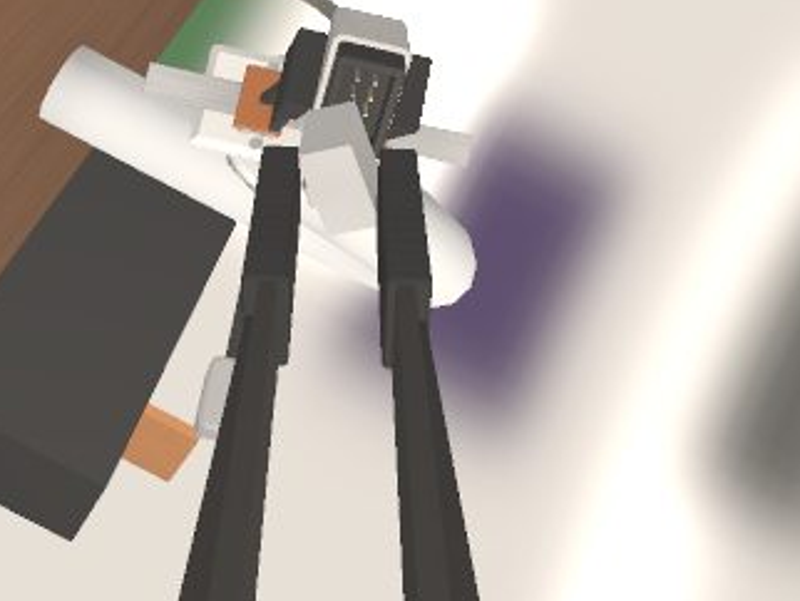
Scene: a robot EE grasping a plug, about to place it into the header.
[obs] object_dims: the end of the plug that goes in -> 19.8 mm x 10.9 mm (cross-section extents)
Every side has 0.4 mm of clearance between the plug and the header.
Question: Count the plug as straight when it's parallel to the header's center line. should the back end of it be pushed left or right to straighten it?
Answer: right

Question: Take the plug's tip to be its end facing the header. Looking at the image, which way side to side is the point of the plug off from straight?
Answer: Right

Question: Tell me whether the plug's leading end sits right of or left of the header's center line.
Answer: Left

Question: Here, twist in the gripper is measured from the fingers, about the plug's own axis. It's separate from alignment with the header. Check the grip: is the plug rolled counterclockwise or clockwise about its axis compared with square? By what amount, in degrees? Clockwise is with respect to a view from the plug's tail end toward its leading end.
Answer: Counterclockwise, 18°

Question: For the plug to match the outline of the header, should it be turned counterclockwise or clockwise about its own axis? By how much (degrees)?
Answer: Clockwise, 31°

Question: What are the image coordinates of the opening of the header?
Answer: (359, 109)

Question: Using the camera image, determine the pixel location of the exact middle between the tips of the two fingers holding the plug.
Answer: (338, 186)

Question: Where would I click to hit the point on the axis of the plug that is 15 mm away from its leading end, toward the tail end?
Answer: (339, 187)

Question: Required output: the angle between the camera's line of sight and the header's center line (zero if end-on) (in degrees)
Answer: 30°

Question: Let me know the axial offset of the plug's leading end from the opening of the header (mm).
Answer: 13 mm

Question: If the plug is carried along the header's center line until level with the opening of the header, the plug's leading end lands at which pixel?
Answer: (344, 111)

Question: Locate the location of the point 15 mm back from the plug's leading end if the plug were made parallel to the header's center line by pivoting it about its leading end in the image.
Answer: (343, 181)
